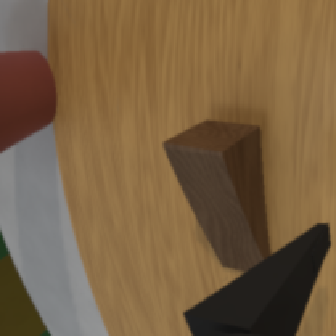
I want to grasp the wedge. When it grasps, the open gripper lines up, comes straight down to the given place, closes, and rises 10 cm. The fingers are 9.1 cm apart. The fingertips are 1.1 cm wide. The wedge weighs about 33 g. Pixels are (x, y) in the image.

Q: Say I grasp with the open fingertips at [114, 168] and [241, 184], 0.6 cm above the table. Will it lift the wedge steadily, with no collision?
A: No
